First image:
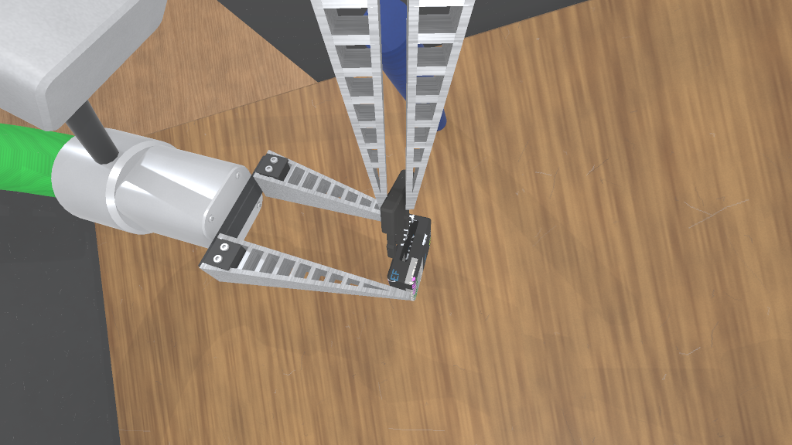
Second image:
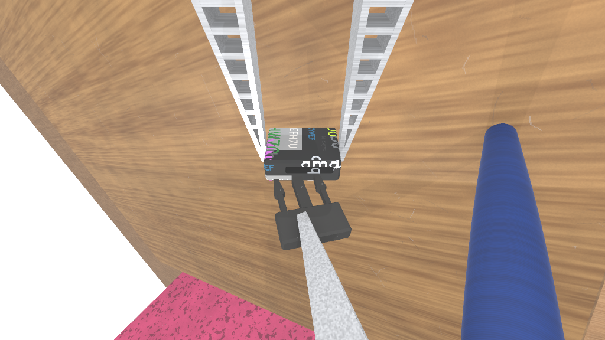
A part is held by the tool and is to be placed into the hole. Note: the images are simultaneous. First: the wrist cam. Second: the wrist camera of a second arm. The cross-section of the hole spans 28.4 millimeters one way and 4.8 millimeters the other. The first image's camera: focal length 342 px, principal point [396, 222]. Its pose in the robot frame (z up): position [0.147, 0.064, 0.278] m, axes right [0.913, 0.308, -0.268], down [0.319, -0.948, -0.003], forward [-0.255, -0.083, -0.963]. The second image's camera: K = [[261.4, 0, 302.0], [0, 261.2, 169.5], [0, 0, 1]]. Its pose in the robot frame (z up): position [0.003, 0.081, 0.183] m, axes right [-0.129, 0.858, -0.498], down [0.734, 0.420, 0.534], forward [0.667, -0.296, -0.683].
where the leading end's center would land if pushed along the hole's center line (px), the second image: [296, 165]
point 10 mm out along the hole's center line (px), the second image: [309, 182]
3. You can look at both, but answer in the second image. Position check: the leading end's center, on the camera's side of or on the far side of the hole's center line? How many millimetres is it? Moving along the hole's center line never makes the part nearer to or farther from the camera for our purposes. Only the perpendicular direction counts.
camera's side, 4 mm
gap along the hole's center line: 11 mm
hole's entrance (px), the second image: [309, 170]
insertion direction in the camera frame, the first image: [0.08, 0.48, 0.87]
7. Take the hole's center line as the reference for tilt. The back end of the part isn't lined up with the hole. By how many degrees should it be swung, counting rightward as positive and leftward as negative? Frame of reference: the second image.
-15°
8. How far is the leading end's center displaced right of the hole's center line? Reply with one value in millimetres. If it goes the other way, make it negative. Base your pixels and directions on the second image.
-7
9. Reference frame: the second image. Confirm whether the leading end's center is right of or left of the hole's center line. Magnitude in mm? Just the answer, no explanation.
left, 7 mm
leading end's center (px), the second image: [296, 179]
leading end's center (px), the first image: [398, 241]
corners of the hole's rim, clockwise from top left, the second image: [285, 167], [334, 167], [333, 173], [285, 173]
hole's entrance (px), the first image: [409, 239]
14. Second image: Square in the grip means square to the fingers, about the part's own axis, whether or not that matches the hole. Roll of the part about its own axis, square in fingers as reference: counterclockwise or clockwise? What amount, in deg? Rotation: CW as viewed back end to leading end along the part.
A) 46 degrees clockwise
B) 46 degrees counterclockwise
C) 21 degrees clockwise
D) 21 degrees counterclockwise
C
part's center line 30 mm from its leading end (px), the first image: [398, 203]
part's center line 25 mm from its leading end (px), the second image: [308, 214]
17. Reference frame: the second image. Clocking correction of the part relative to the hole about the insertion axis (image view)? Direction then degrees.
CCW 3 deg
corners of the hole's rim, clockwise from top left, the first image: [411, 219], [418, 220], [406, 262], [398, 260]
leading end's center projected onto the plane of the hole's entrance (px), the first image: [400, 249]
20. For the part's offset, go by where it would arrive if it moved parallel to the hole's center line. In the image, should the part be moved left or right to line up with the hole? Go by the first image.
Right
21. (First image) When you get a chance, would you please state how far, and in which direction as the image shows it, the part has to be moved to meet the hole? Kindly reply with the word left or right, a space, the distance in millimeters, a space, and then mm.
right 6 mm
